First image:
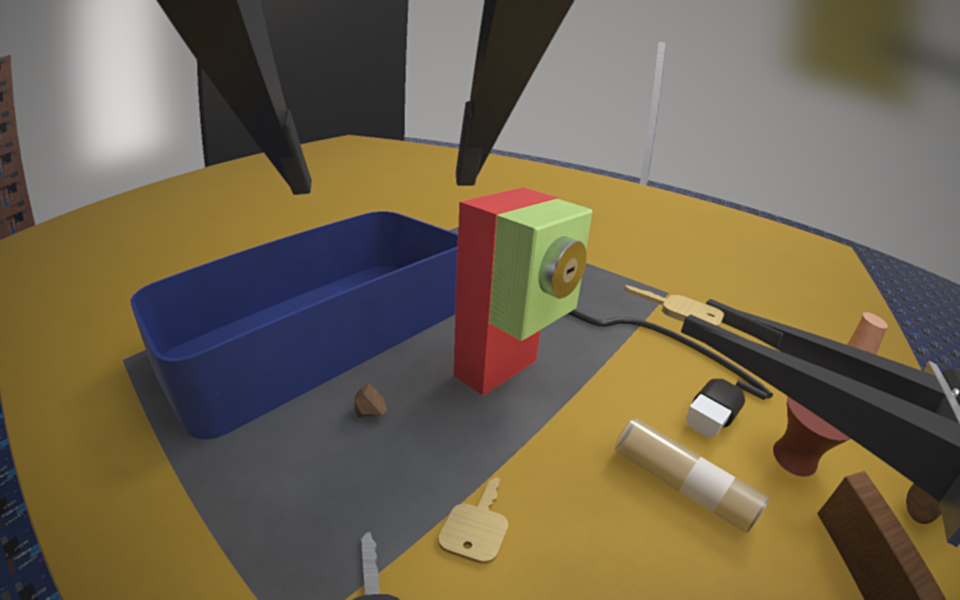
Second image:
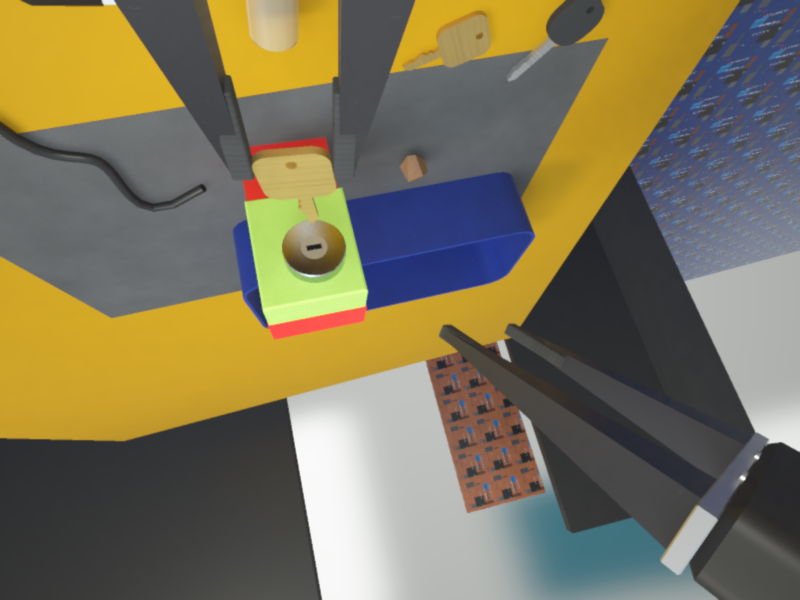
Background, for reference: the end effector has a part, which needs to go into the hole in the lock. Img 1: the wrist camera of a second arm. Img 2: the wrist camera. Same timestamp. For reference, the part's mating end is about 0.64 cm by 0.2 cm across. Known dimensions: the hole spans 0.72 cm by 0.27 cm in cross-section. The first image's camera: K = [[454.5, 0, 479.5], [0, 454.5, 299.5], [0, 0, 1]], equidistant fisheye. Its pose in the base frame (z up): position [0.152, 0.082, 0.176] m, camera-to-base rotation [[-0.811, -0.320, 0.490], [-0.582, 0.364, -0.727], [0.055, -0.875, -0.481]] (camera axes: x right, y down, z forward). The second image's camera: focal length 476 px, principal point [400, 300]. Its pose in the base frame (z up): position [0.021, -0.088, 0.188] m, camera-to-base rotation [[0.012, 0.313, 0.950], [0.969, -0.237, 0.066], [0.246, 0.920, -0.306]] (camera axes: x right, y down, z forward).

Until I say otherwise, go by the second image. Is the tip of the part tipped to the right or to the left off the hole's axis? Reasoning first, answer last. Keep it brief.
Tip at [311, 220]
30 mm back along its center line: [297, 180]
If it were straight, that would be at [308, 178]
The difference has a component of 10.3 px to the left
At about 2.86 px/mm, that's 10.3 / 2.86 = 3.6 mm
Its rear end leans asin(3.6 / 30) = 7° that way, so its tip points to the right
Final answer: Right
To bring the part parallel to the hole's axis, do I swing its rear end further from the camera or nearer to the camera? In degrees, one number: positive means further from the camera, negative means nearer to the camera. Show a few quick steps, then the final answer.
If it were straight, the part would be seen about 30° from end-on
It's seen about 30° from end-on
Its rear end leans 30 - 30 = 0°
Final answer: 0
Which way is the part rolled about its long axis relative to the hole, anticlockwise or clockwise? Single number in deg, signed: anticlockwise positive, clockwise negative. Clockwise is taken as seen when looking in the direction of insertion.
-8
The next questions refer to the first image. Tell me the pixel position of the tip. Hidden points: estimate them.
[625, 287]
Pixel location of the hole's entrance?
[570, 270]
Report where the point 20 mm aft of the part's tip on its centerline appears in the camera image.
[665, 302]
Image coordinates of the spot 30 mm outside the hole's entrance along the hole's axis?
[624, 292]
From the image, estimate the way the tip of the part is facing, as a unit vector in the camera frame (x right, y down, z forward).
[-0.80, -0.33, 0.51]
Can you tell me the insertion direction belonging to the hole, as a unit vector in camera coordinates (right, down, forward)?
[-0.72, -0.37, 0.59]
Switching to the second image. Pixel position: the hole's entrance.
[314, 247]
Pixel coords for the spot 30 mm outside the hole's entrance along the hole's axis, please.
[311, 214]
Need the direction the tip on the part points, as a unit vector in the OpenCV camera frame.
[-0.01, 0.32, 0.95]
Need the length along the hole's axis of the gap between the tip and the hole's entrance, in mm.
30.0
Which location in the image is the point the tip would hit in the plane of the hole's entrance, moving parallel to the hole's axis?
[314, 252]
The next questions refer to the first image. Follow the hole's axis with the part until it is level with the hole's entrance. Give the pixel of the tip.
[571, 265]
